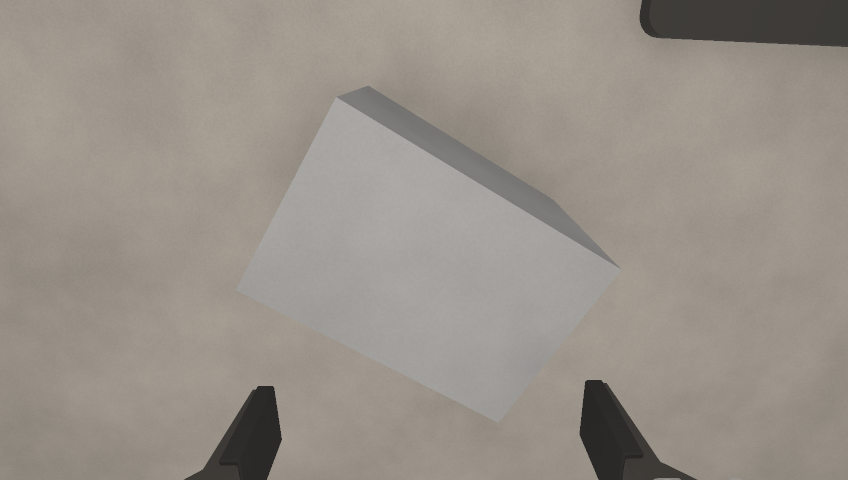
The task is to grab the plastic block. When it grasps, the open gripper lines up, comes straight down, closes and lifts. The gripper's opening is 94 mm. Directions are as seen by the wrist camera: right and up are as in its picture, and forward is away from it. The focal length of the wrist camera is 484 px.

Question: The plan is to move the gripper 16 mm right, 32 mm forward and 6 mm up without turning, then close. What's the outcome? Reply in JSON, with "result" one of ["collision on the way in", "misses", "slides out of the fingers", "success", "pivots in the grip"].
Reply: {"result": "slides out of the fingers"}
